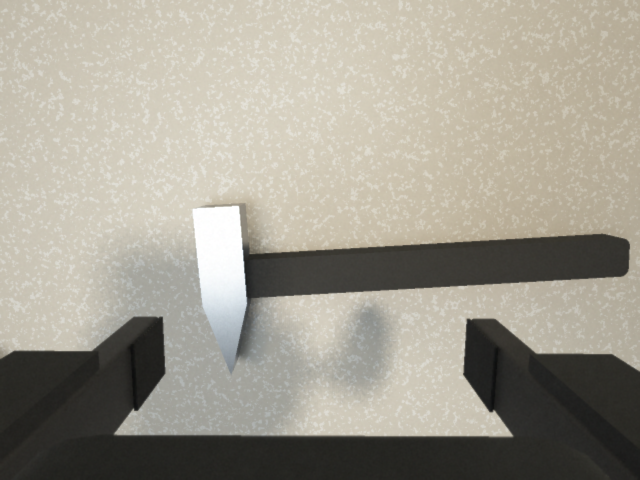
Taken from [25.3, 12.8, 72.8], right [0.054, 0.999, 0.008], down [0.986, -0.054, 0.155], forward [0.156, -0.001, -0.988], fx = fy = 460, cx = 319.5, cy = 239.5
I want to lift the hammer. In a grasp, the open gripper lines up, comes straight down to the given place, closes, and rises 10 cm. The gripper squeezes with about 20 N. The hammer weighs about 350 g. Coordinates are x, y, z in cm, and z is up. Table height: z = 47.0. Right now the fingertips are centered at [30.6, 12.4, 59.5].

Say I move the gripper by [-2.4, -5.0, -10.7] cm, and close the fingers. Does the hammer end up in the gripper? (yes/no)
yes

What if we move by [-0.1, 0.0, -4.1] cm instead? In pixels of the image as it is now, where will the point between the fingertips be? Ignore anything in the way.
[315, 302]

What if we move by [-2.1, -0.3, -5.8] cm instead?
[304, 246]

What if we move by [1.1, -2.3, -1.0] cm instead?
[248, 370]

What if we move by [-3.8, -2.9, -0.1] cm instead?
[208, 224]

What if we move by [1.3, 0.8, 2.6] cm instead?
[350, 430]

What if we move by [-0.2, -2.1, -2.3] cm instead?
[254, 318]

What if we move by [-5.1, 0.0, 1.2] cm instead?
[303, 177]
